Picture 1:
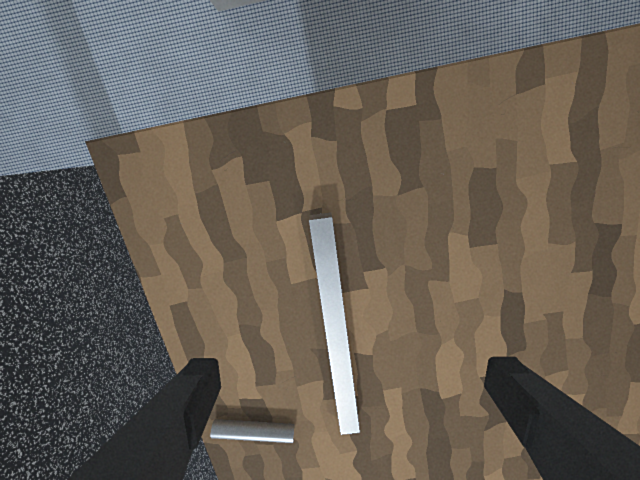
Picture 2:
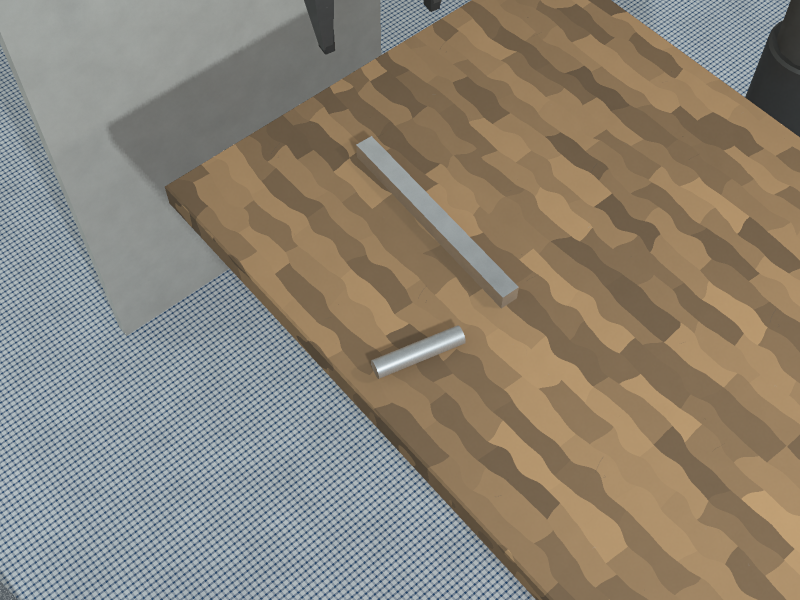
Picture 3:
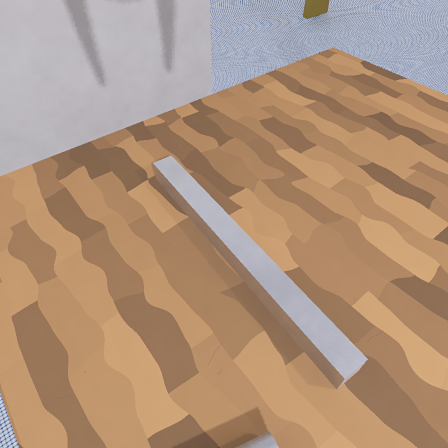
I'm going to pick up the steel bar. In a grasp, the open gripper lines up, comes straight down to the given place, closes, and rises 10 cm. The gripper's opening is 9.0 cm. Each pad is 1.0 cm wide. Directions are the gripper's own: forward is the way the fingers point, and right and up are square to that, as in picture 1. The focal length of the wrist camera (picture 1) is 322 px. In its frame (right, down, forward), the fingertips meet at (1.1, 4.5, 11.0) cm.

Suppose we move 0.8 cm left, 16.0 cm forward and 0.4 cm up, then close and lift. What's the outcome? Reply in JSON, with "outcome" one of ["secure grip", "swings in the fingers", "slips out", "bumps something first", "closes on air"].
{"outcome": "swings in the fingers"}

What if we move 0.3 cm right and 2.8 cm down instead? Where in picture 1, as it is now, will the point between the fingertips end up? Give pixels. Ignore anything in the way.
(359, 436)

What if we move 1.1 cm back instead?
(355, 398)
